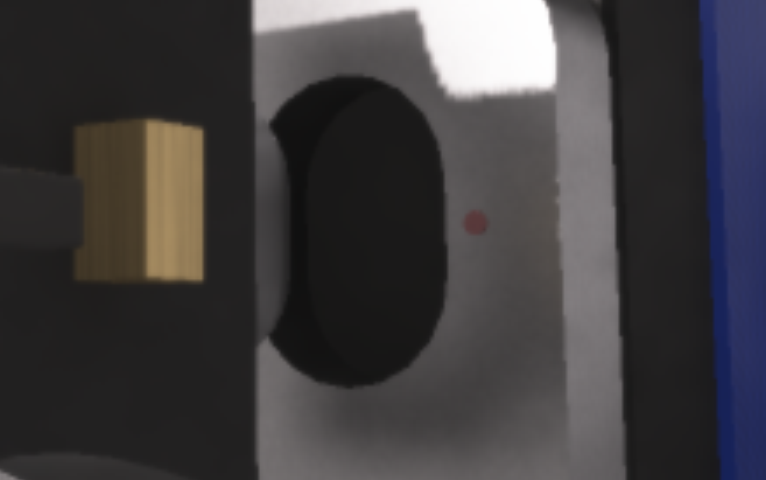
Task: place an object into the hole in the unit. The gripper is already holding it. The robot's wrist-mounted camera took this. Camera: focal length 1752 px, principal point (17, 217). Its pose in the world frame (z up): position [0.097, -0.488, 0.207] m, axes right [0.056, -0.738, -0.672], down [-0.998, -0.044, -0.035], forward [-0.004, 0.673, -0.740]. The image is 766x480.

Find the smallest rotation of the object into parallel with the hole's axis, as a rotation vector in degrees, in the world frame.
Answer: [-2, -2, 0]
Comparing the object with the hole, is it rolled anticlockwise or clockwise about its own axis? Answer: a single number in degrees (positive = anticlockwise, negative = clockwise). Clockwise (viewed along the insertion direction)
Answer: 0
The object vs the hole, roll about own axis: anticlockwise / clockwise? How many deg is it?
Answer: 0°
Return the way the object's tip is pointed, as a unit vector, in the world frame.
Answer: [-0.03, 0.03, -1.00]
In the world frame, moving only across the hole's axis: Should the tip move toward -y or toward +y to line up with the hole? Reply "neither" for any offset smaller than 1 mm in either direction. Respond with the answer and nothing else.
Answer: -y
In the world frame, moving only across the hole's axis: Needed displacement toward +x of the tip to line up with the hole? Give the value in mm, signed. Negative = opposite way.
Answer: +0.8
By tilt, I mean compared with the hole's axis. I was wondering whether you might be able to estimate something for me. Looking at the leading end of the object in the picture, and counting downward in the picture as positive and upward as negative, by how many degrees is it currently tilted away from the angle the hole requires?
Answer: +2°
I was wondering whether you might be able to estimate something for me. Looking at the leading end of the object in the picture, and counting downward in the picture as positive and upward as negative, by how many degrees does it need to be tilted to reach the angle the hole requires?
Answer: -2°
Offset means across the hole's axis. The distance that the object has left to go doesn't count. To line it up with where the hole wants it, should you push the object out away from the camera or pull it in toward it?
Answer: Pull in
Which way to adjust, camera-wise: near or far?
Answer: Near.
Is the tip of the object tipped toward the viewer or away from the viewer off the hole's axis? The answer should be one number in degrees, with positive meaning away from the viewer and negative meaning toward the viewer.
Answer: +2
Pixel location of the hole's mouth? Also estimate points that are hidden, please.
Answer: (344, 230)
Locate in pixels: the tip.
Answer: (209, 233)
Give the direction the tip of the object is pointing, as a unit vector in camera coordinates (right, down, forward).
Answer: [0.65, 0.06, 0.76]
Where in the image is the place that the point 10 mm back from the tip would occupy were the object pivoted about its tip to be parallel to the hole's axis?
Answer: (137, 229)
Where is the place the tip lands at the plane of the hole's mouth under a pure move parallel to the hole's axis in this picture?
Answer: (273, 236)
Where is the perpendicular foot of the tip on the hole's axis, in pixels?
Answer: (280, 227)
